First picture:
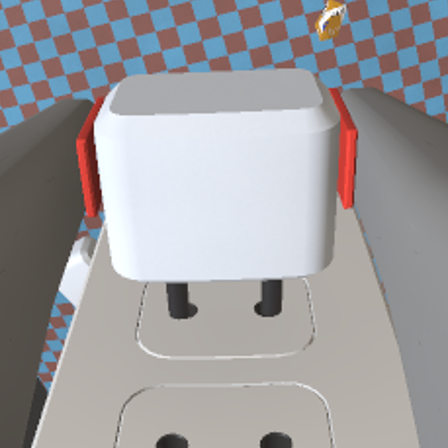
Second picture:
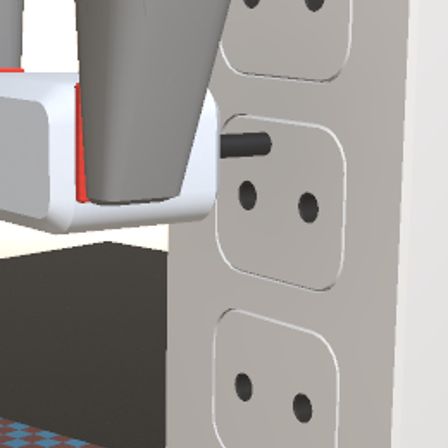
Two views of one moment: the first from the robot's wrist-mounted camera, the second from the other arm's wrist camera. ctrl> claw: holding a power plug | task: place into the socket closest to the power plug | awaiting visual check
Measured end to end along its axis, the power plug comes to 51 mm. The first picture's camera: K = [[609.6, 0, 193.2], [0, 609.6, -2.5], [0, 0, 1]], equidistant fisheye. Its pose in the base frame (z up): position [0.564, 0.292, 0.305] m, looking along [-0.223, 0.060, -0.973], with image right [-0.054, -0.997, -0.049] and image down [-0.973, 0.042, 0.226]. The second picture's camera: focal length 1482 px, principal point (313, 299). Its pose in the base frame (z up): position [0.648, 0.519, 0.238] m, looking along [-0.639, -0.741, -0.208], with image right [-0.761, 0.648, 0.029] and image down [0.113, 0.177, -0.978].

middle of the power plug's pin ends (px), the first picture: (225, 313)
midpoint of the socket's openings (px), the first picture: (225, 309)
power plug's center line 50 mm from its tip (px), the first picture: (216, 94)
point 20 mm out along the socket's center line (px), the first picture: (223, 243)
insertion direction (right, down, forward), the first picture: [0.05, 0.97, 0.22]
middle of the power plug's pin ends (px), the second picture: (235, 139)
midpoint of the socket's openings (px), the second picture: (277, 201)
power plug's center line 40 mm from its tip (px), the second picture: (51, 149)
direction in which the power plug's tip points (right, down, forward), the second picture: [0.76, -0.11, 0.64]
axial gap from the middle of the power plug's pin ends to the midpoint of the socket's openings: 10.5 mm
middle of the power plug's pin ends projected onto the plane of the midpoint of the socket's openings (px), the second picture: (277, 136)
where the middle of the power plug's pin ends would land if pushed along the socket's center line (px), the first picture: (226, 347)
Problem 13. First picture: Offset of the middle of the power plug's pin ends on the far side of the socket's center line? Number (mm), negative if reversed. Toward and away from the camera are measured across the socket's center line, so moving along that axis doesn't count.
-12.7
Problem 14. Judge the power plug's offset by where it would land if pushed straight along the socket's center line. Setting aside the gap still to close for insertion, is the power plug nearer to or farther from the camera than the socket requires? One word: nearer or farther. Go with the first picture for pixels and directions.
nearer
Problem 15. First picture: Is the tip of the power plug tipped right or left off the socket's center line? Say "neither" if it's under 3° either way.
neither
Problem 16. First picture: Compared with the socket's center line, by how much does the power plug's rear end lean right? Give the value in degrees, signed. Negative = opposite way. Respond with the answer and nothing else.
0
